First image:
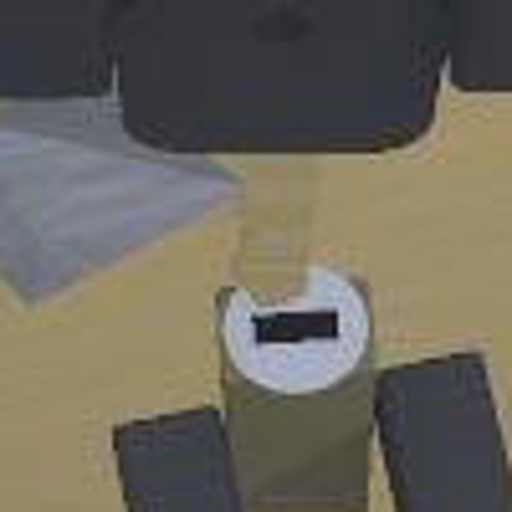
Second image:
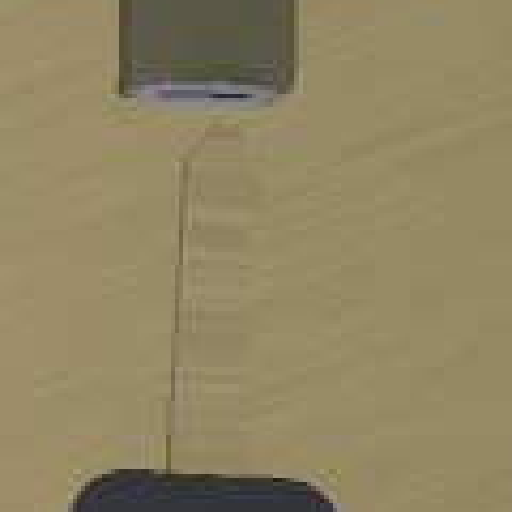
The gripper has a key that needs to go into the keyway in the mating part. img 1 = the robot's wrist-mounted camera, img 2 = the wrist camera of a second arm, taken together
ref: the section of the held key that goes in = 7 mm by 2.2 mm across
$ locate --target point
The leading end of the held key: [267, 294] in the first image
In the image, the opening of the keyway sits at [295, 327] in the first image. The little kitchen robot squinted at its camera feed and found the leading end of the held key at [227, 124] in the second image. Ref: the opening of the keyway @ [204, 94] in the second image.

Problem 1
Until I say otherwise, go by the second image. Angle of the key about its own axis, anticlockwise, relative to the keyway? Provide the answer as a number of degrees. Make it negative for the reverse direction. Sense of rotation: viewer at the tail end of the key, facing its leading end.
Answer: -3

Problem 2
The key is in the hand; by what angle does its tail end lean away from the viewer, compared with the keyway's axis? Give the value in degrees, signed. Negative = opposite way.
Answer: -3
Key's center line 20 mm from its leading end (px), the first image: [272, 193]
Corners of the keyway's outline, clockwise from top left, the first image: [251, 315], [337, 309], [339, 339], [253, 345]
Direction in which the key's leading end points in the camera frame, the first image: [0.01, 0.36, 0.93]
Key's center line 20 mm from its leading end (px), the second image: [214, 356]
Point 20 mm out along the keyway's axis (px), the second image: [199, 330]
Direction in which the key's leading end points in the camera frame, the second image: [0.06, -1.00, 0.07]
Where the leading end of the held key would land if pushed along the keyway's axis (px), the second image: [227, 99]
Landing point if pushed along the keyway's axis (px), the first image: [267, 305]

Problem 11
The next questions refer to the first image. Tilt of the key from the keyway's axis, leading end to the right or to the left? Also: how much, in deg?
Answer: 2° left

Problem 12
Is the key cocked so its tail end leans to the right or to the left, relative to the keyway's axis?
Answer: Right
